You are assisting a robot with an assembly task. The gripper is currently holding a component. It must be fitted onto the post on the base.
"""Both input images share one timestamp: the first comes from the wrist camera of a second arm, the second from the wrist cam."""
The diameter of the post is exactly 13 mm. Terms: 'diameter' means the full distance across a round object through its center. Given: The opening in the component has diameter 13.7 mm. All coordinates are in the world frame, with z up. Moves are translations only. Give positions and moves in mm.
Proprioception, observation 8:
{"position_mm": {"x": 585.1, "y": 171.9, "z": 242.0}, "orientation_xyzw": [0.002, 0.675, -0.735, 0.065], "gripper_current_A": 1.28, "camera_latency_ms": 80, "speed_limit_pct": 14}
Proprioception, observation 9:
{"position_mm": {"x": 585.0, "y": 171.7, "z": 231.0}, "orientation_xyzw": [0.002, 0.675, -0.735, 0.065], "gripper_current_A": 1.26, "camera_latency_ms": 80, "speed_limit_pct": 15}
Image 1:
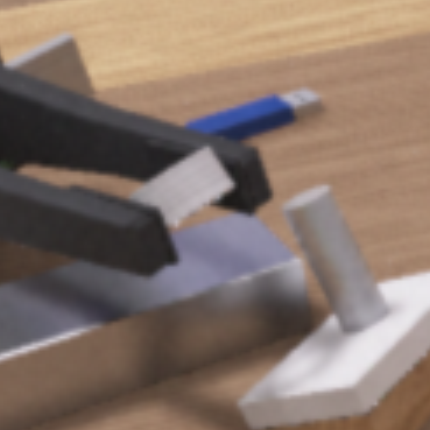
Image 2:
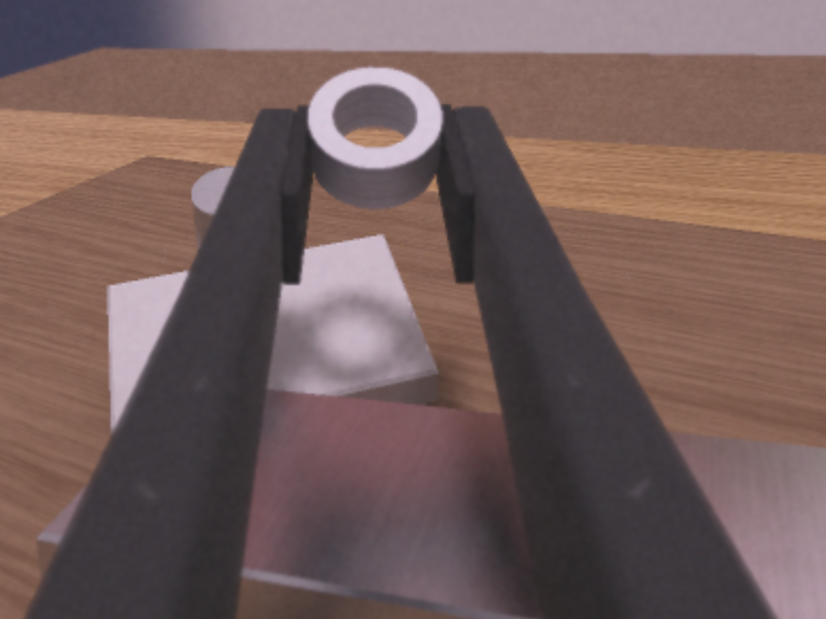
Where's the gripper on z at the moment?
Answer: 231.0 mm
